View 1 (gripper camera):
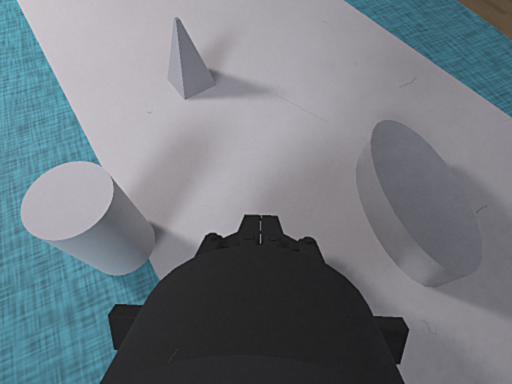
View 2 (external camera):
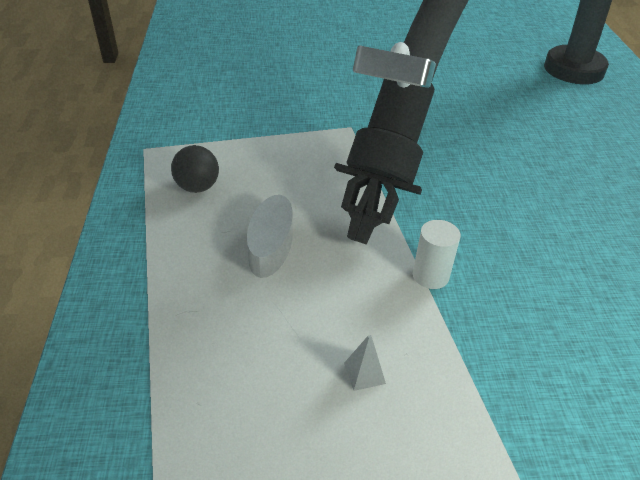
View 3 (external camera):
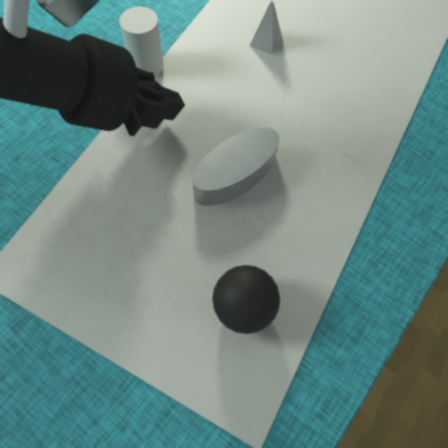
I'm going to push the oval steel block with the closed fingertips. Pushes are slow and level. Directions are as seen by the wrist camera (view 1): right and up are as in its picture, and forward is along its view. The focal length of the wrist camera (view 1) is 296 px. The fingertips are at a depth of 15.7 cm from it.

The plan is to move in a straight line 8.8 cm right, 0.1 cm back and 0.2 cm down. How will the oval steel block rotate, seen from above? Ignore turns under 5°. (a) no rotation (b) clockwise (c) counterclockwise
c
